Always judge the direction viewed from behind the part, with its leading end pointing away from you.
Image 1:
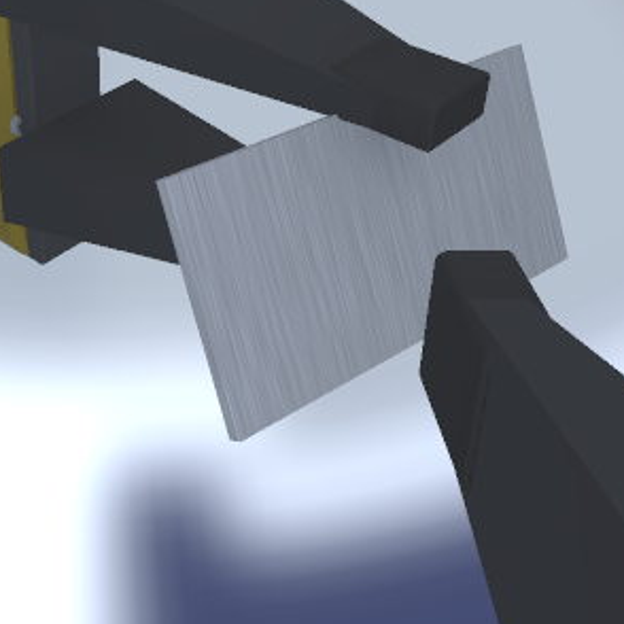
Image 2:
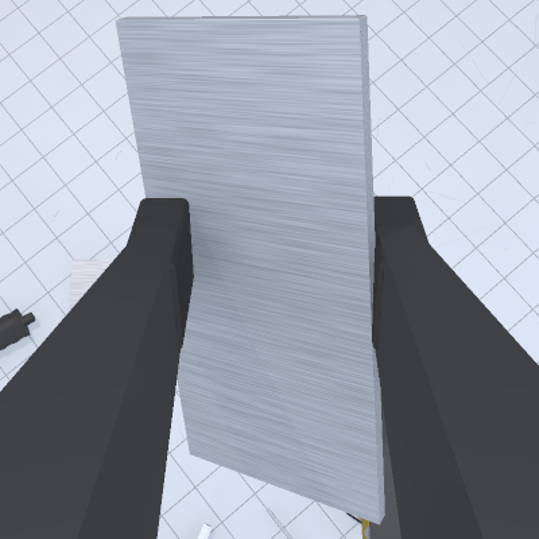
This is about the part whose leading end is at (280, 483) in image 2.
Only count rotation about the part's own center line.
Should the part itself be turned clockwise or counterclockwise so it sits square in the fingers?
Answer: Counterclockwise
